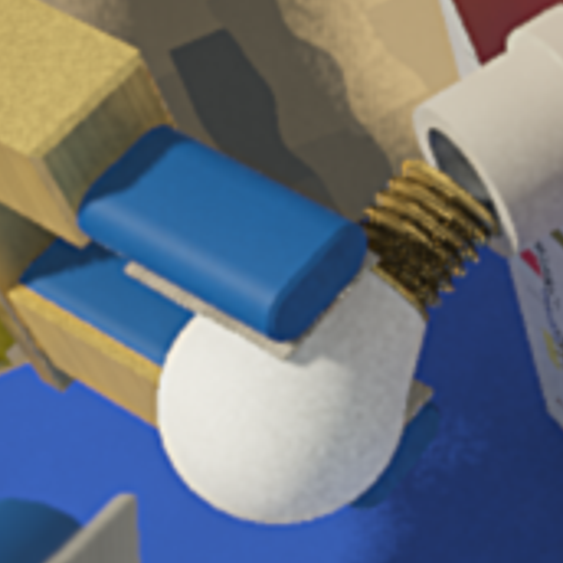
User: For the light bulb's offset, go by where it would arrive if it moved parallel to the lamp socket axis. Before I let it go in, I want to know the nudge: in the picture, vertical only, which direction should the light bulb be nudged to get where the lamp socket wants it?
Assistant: Up

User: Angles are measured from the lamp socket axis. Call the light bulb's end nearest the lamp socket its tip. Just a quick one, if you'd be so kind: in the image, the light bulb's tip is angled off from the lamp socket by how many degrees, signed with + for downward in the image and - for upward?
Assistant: -17.7°
